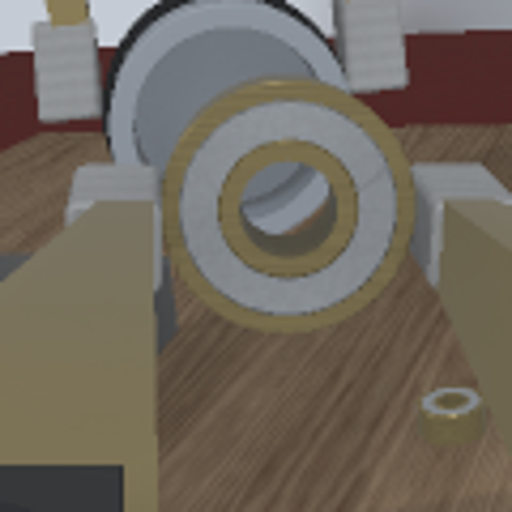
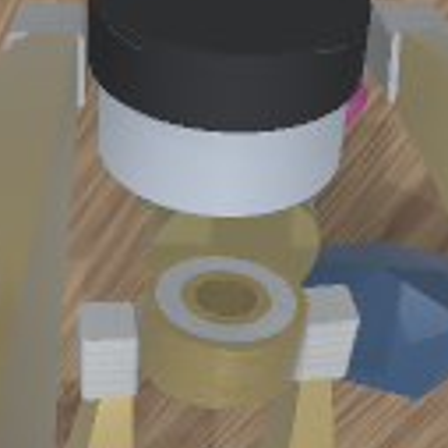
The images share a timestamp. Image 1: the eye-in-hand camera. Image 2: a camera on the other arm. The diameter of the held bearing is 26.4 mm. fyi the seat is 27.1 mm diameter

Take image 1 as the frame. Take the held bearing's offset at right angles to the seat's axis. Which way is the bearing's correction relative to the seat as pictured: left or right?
Left

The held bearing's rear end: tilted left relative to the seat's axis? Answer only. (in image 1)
yes

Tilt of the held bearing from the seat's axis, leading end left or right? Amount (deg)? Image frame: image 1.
right, 4°

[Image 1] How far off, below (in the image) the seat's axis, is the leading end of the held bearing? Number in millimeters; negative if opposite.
2.5

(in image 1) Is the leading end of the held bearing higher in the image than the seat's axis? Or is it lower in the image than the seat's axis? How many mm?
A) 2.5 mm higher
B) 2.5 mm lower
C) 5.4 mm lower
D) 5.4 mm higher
B

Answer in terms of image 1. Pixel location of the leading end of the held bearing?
(283, 191)

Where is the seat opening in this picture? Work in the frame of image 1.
(232, 126)

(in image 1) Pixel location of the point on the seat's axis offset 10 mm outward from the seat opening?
(237, 138)

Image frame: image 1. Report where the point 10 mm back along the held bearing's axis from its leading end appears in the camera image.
(287, 205)

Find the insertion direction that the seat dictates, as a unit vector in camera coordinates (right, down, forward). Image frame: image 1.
[-0.02, -0.11, 0.99]

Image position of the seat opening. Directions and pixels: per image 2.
(219, 146)

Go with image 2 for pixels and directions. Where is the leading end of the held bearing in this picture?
(226, 297)

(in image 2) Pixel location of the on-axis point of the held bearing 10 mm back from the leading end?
(218, 344)

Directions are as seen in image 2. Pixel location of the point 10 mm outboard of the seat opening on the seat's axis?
(214, 204)

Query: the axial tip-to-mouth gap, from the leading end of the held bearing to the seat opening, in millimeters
30.5 mm

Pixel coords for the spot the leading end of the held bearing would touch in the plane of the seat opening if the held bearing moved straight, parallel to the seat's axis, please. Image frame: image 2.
(241, 135)

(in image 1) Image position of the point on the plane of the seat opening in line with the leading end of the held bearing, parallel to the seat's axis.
(259, 143)
